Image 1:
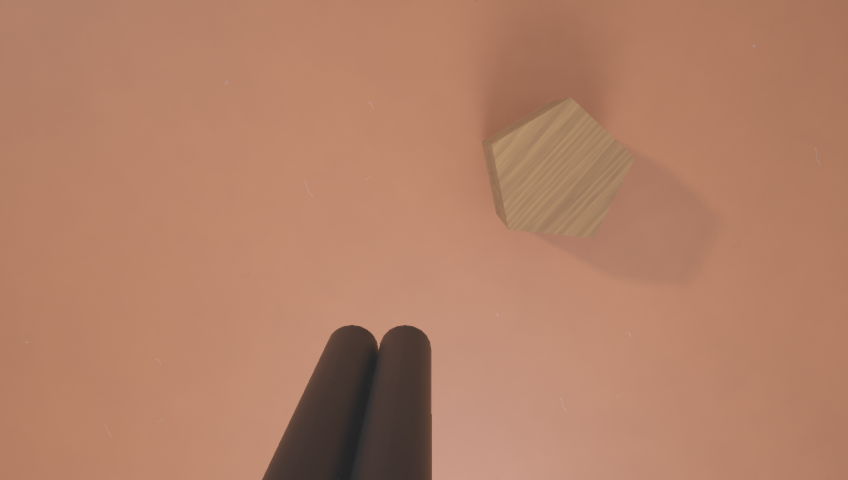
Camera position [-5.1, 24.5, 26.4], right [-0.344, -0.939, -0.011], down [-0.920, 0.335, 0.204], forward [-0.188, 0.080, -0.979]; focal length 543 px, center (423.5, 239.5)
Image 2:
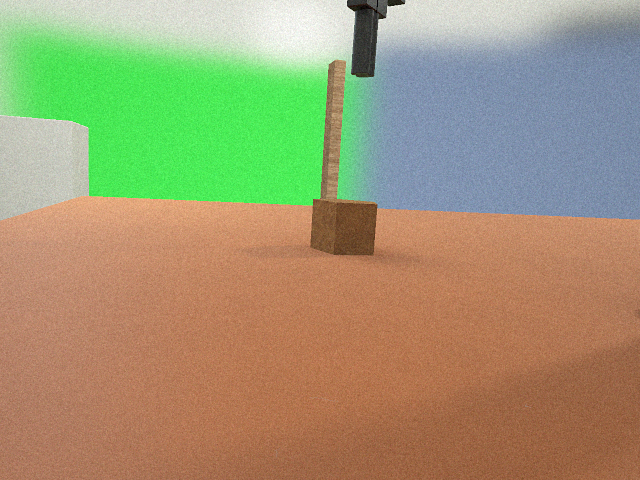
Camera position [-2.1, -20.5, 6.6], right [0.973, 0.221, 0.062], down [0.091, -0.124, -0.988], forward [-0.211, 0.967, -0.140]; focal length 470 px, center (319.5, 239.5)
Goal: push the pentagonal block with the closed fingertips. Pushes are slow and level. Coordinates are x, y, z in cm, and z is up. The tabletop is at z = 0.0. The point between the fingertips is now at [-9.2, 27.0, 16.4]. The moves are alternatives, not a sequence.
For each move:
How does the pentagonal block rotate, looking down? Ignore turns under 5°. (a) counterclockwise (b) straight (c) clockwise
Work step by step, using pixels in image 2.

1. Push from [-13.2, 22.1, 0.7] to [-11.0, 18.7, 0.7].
Center of mass: [346, 225]
Path: [301, 234] to [315, 241]
Looking along the push, its line passes 2.8 cm right of the center of mass.
Pushing on the right turns it counterclockwise.
Answer: a

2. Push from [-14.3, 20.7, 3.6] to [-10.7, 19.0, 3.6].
Center of mass: [346, 225]
Path: [287, 204] to [321, 208]
Looking along the push, its line passes 1.9 cm right of the center of mass.
Pushing on the right turns it counterclockwise.
Answer: a
